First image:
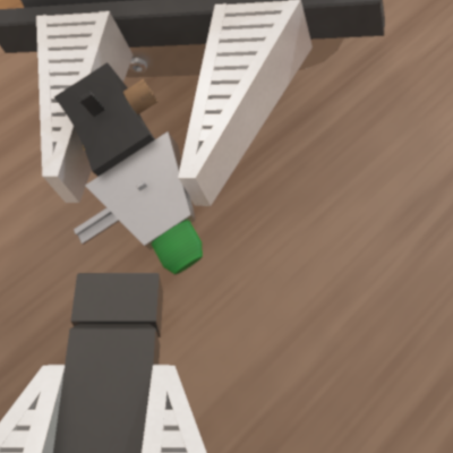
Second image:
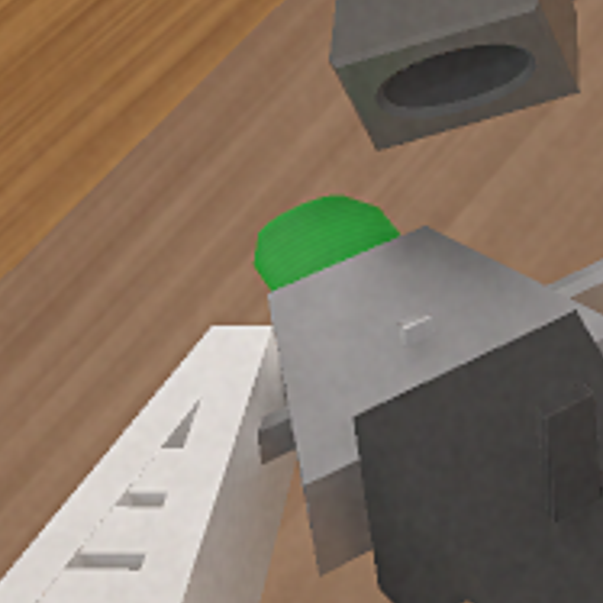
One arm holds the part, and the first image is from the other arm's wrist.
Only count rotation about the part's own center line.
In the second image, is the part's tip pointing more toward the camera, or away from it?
away
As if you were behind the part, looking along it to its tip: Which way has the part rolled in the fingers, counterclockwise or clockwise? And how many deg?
2° counterclockwise
